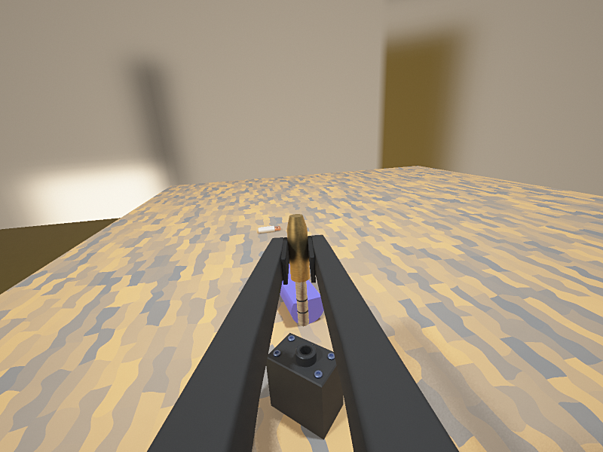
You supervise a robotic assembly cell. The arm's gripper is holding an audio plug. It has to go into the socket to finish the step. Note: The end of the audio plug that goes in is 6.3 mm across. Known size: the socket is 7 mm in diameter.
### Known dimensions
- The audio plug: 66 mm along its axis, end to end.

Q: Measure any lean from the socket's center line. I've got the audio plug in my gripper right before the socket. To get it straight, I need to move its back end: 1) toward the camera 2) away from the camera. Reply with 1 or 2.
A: 1
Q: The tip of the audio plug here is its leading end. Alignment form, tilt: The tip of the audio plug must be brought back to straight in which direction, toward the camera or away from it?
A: The tip must be brought back 2° away from the camera.
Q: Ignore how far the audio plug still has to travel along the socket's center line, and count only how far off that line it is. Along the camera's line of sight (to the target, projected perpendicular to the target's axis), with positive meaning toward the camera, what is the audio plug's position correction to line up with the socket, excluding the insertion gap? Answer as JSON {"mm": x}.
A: {"mm": -3.5}
